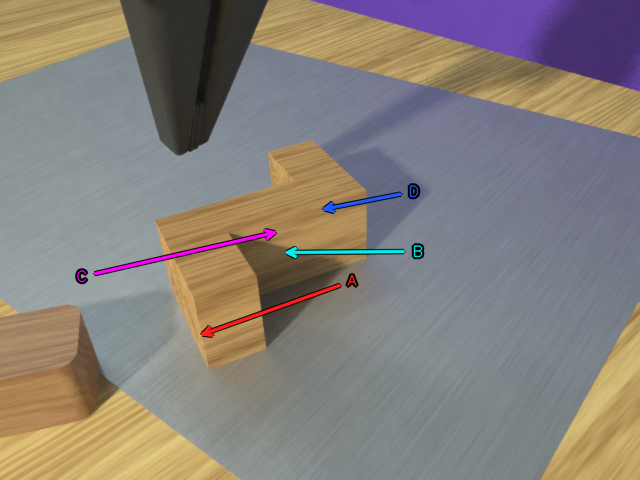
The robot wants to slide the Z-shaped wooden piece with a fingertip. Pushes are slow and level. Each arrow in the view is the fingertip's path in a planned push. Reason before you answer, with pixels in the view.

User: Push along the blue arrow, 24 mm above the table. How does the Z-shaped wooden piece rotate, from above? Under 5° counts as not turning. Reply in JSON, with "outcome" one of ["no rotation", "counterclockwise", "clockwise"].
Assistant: Center of mass: (267, 240)
Path: (400, 194) to (324, 208)
Looking along the push, its line passes 1 mm right of the center of mass.
That leaves almost no lever to turn it.
Answer: {"outcome": "no rotation"}
